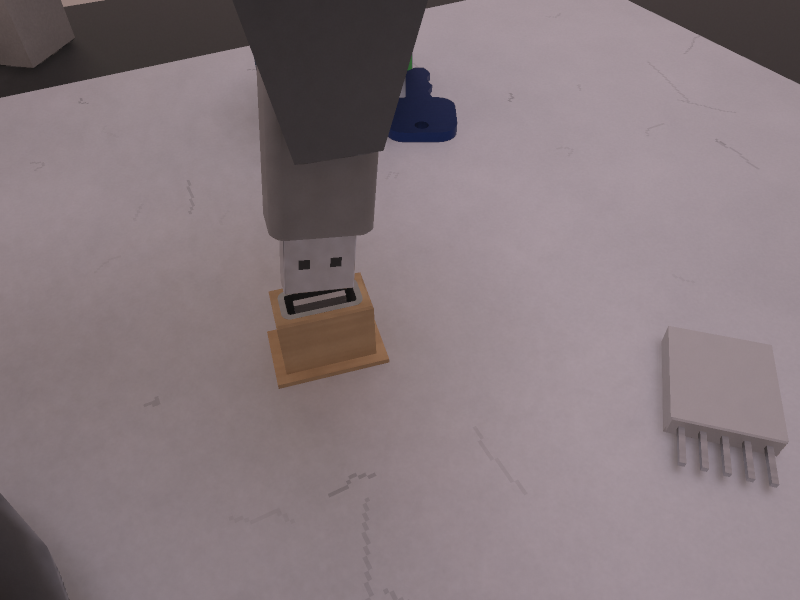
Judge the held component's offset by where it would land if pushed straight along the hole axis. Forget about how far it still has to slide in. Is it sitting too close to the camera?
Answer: Yes
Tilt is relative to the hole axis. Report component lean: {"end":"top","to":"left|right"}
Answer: {"end":"top","to":"right"}
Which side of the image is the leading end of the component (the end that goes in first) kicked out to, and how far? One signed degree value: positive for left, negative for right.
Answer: 7°
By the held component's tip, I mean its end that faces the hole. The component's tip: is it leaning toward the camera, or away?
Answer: toward
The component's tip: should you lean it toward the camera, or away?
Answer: away
